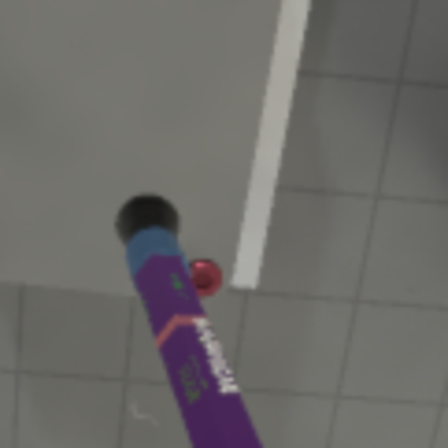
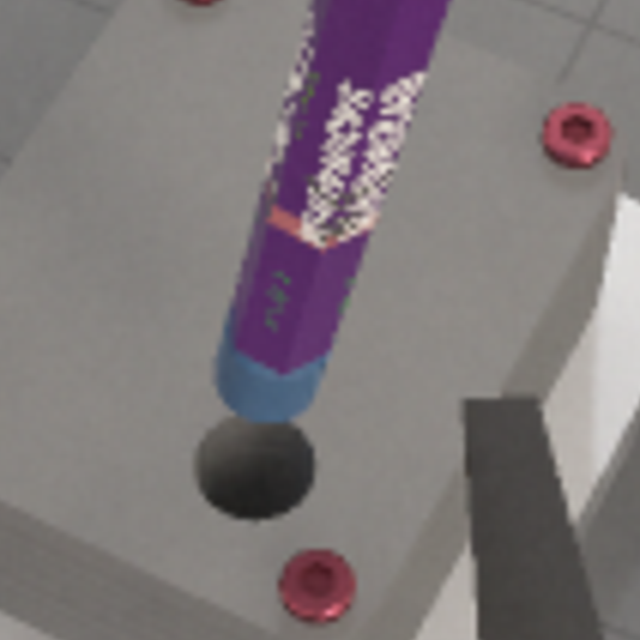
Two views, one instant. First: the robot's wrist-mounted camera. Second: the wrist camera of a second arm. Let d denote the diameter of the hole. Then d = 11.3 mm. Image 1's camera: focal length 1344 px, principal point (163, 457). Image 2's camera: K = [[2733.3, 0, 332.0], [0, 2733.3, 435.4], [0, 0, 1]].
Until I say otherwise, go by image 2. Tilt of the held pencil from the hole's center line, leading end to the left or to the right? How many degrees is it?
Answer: left, 8°
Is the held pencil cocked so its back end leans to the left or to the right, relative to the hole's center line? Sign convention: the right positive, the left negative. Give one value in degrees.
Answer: +8
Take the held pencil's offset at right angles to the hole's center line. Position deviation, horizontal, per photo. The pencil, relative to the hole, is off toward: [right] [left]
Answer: Right
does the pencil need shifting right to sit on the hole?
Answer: no
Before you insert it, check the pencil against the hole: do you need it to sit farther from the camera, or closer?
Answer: Closer
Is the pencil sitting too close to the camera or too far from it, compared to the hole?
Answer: Too far
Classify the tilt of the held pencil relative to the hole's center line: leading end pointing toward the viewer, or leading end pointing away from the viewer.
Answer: away
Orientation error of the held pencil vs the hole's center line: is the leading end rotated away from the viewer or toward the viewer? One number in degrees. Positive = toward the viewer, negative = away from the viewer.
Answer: -3
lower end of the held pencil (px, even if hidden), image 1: (152, 252)
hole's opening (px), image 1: (147, 224)
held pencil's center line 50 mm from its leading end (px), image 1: (210, 403)
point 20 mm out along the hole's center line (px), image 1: (149, 274)
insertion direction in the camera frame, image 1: [-0.02, -0.54, 0.84]
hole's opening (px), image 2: (255, 465)
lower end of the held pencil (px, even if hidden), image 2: (264, 380)
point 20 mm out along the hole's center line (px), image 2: (253, 359)
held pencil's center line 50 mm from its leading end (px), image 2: (358, 70)
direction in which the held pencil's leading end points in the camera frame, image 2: [-0.16, 0.42, 0.89]
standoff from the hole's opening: 14.4 mm
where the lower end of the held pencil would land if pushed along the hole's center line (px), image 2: (265, 456)
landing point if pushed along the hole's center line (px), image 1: (151, 217)
